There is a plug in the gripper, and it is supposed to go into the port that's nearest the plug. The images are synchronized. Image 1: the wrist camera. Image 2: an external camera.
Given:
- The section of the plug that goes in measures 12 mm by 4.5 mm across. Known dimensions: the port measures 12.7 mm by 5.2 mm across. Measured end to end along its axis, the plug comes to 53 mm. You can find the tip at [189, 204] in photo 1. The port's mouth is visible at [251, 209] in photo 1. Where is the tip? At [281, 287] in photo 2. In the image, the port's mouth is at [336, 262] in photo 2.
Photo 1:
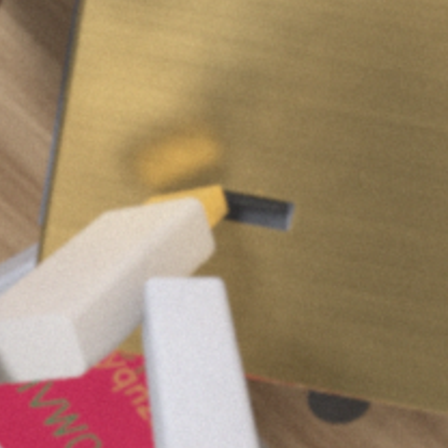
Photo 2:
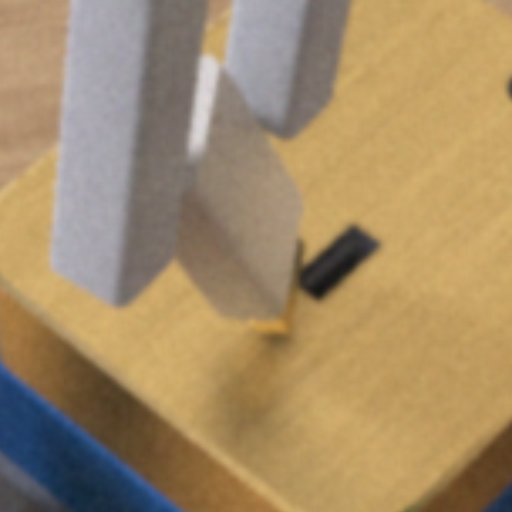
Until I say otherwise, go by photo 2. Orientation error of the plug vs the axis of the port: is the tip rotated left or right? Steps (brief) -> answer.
Tip at [281, 287]
30 mm back along its center line: [222, 199]
If it were straight, that would be at [291, 135]
The difference has a component of 62.3 px left
At about 8.67 px/mm, that's 62.3 / 8.67 = 7.2 mm
Its rear end leans asin(7.2 / 30) = 14° that way, so its tip points right
Answer: Right

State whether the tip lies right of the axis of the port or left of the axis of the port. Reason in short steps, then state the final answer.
Tip at [281, 287], port at [336, 262]
Gap along the axis ≈ 3.7 mm
Pushed straight in, it lands at [280, 304]
Its miss has a component of 52.3 px left
Scale that way ≈ 7.81 px/mm
Offset = 52.3 / 7.81 = 6.7 mm
Answer: Left

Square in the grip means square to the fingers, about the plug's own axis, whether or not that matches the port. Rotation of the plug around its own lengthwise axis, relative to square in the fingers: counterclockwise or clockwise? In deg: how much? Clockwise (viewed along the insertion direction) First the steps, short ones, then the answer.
Across its tip, its midline runs from [264, 286] to [298, 289]
Square in the fingers, that would run from [266, 280] to [296, 294]
So it's rolled about 21° counterclockwise
Answer: 21° counterclockwise

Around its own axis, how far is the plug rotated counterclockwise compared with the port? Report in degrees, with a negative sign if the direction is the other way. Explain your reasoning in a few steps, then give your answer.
Across its tip, its midline runs from [264, 286] to [298, 289]
Matched to the port, that would run from [268, 277] to [294, 297]
So it's rolled about 30° counterclockwise
Answer: 30

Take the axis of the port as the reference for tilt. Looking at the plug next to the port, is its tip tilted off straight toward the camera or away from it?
Its tip is tilted off away from the camera.

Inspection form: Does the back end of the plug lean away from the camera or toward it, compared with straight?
The back end leans 17° toward the camera.

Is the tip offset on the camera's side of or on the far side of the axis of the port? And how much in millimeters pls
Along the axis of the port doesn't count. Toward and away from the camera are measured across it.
7.3 mm to the camera's side

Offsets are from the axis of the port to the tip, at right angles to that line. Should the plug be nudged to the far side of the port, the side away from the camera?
Yes
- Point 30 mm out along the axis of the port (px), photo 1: [253, 310]
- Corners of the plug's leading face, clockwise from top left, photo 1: [151, 196], [220, 184], [228, 212], [160, 223]
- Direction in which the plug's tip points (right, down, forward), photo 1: [0.48, -0.40, 0.78]
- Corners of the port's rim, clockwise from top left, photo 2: [288, 280], [353, 223], [383, 245], [318, 302]
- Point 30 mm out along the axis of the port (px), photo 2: [350, 112]
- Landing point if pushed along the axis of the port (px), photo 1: [190, 193]

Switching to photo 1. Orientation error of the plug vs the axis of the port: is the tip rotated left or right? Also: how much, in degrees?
21° right

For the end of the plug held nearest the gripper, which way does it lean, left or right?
left

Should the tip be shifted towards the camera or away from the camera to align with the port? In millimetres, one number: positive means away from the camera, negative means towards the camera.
2.7

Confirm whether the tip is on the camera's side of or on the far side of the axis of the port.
Camera's side
